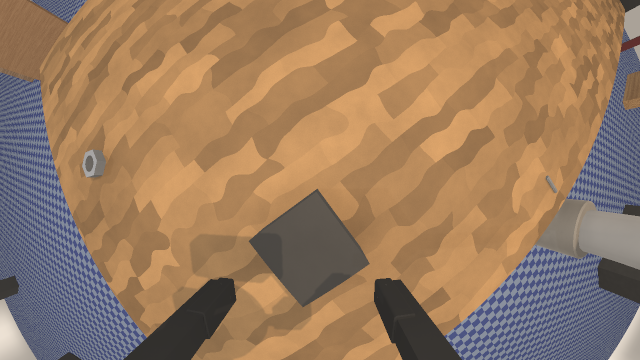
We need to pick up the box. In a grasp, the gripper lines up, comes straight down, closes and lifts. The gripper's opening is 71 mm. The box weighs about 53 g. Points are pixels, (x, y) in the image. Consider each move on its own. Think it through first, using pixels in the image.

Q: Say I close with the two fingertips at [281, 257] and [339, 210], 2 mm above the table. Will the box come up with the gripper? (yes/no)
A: Way in: clear.
The fingers overlap it by 47 mm from their tips.
Width at the pads: 63 mm
Once gripped, the pads press on it head-on.
Weight: about 53 g
Center of mass: [310, 244], 3 mm horizontally from the middle of where it's gripped
The pads can hold that.
Answer: yes

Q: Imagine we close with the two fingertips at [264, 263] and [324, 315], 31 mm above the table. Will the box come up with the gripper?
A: Way in: clear.
The fingers overlap it by 19 mm from their tips.
They meet a corner or a slope.
That's too steep for friction to hold.
Answer: No.

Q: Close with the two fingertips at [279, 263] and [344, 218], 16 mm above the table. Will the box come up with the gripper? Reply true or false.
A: Way in: clear.
The fingers overlap it by 34 mm from their tips.
Width at the pads: 62 mm
Once gripped, the pads press on it head-on.
Weight: about 53 g
Center of mass: [310, 244], 1 mm horizontally from the middle of where it's gripped
The pads can hold that.
Answer: true

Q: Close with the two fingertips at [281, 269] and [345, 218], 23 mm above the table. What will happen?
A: Way in: clear.
The fingers overlap it by 26 mm from their tips.
Width at the pads: 63 mm
Once gripped, the pads press on it head-on.
Weight: about 53 g
Center of mass: [310, 244], 1 mm horizontally from the middle of where it's gripped
The pads can hold that.
Answer: It's held firmly, and lifts cleanly.

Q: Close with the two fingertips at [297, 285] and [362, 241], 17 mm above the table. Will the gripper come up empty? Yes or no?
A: Way in: clear.
The fingers overlap it by 33 mm from their tips.
Width at the pads: 62 mm
Once gripped, the pads press on it head-on.
Weight: about 53 g
Center of mass: [310, 244], 26 mm horizontally from the middle of where it's gripped
The pads can hold that.
Answer: No

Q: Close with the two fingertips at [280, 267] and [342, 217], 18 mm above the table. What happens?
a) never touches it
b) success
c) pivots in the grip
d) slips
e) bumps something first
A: Way in: clear.
The fingers overlap it by 31 mm from their tips.
Width at the pads: 63 mm
Once gripped, the pads press on it head-on.
Weight: about 53 g
Center of mass: [310, 244], 1 mm horizontally from the middle of where it's gripped
The pads can hold that.
Answer: b
